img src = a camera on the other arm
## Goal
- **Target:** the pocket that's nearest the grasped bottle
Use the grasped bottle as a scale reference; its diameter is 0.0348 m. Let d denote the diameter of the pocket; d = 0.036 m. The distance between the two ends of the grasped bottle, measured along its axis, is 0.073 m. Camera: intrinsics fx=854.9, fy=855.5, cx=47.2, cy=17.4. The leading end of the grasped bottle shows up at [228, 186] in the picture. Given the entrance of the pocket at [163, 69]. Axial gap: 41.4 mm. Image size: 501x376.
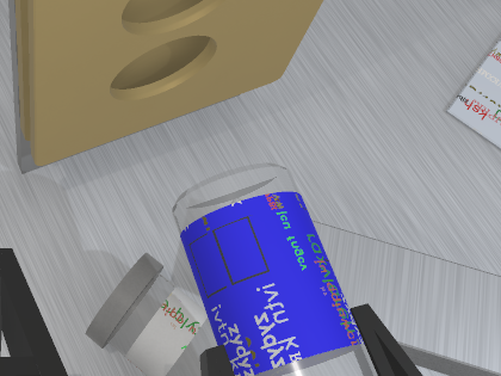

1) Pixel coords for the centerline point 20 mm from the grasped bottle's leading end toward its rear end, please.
[255, 255]
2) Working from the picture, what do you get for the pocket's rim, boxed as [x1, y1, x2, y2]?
[109, 35, 216, 100]
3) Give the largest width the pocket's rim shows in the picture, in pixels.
117
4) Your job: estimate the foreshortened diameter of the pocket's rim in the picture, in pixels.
43
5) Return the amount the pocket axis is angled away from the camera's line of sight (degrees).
68
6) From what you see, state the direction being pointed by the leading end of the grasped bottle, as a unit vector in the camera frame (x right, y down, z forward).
[-0.25, -0.84, 0.49]
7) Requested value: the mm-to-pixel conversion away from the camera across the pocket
1.2
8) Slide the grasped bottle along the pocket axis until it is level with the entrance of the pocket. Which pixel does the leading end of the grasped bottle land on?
[165, 63]
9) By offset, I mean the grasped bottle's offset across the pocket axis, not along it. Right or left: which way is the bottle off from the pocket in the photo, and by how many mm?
Right, 1.4 mm
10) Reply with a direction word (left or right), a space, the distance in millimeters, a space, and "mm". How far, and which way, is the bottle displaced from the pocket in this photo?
right 1.4 mm
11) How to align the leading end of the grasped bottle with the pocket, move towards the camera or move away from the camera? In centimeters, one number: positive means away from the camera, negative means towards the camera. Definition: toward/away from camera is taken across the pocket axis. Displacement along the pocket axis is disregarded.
0.31
